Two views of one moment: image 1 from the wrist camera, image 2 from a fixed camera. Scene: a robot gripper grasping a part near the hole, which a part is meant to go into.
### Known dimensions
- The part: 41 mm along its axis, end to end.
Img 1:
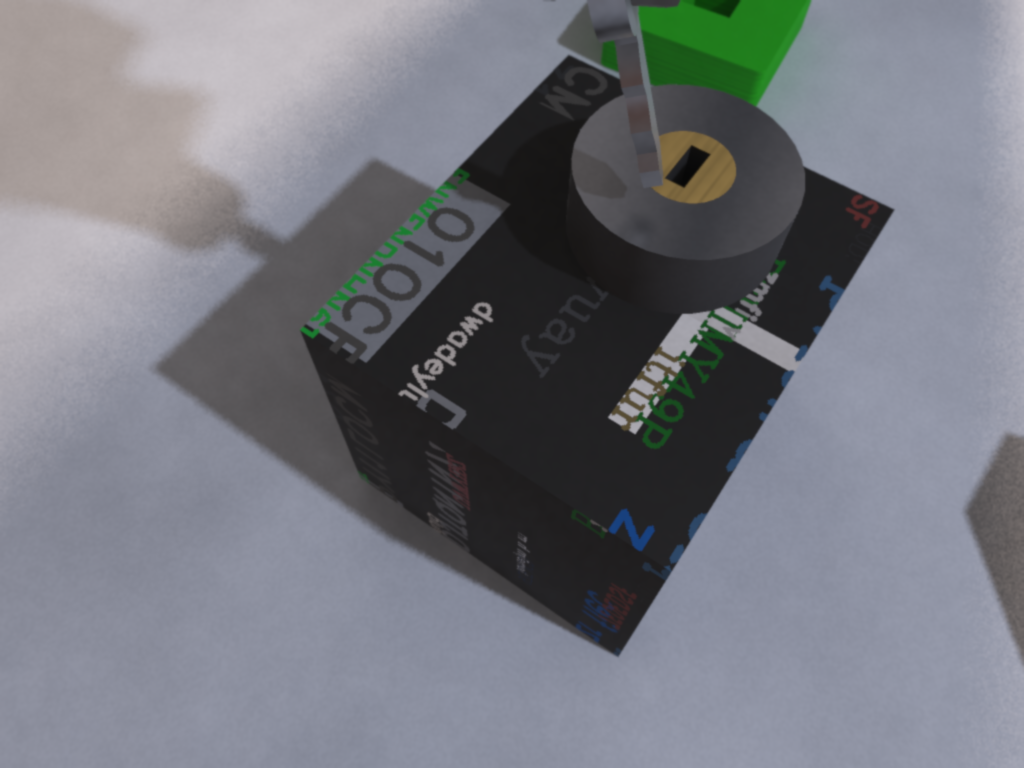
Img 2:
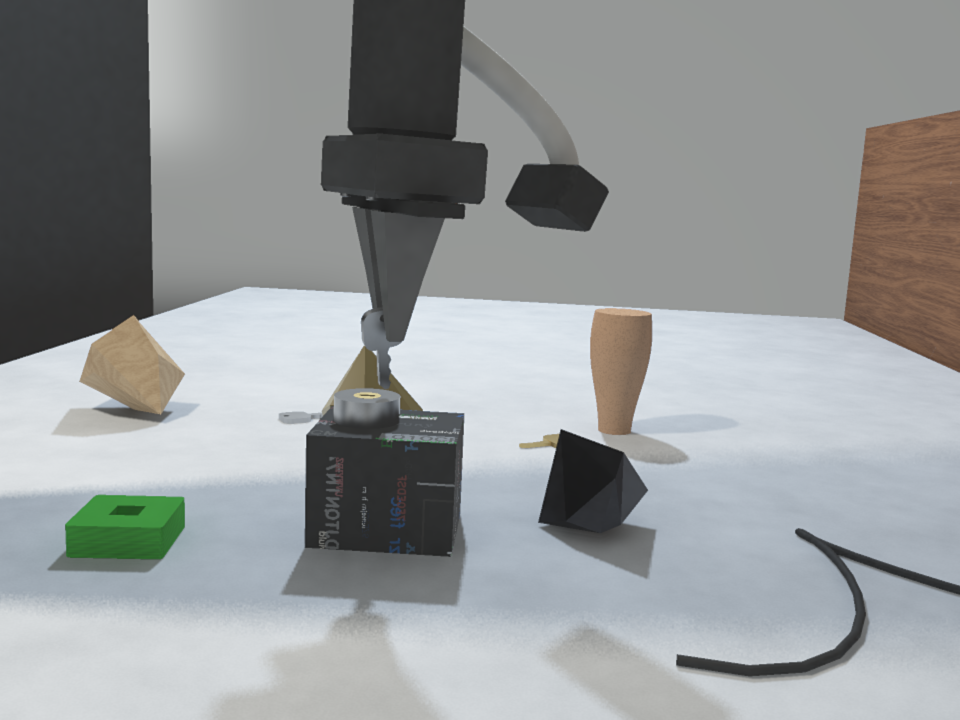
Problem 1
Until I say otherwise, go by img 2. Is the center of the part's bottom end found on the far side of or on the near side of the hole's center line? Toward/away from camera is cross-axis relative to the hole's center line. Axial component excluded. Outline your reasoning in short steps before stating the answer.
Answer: Img 2: tip at [386, 387], hole at [367, 395]
Img 1: tip at [653, 181], hole at [687, 166]
Let g be the gap along the axis, d the offset away from img 2's camera, and s the offset to the right in img 2
s ≈ 8.6 mm
In img 2 it looks 3.8 mm out along the axis: 0.98 g + 0.22 d = 3.8
In img 1 it looks -3.6 mm across the axis (right is positive): 0.99 d - 0.17 s = -3.6
Solving: g = 4.4 mm, d = -2.2 mm
Answer: near side

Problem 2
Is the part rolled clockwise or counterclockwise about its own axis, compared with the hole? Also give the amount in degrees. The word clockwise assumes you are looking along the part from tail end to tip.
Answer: 29° counterclockwise

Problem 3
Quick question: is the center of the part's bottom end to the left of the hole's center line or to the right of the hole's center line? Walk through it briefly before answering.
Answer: Tip at [386, 387], hole at [367, 395]
Gap along the axis ≈ 4.4 mm
Pushed straight in, it lands at [385, 396]
Its miss has a component of 18.6 px right
Scale that way ≈ 2.15 px/mm
Offset = 18.6 / 2.15 = 8.7 mm
Answer: right

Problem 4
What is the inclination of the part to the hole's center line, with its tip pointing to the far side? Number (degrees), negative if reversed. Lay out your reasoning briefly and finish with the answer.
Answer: If it were straight, the part would be seen about 78° from end-on
It's seen about 58° from end-on
Its tail end leans 78 - 58 = 20° to the near side, so its tip points to the far side
Answer: 20
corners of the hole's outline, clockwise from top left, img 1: [691, 145], [710, 154], [684, 188], [664, 178]
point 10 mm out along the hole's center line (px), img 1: [703, 108]
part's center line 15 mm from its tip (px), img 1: [633, 71]
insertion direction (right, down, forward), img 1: [-0.01, 0.48, 0.88]
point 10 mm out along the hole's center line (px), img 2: [367, 374]
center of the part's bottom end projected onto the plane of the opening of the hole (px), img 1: [648, 205]

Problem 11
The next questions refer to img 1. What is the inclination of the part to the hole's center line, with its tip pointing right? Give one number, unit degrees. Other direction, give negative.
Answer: 19

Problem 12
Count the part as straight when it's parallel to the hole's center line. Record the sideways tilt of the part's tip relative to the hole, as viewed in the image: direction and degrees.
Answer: Right, 19°
